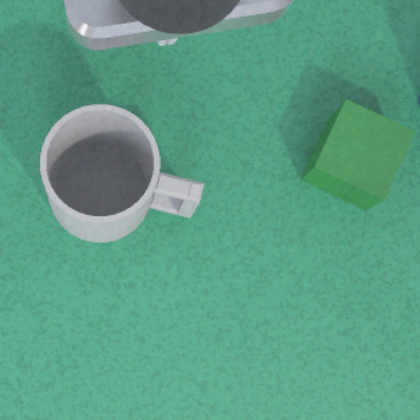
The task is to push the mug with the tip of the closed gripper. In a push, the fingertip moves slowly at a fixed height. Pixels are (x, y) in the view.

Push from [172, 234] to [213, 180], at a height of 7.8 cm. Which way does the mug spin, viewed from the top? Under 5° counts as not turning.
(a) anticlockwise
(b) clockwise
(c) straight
a
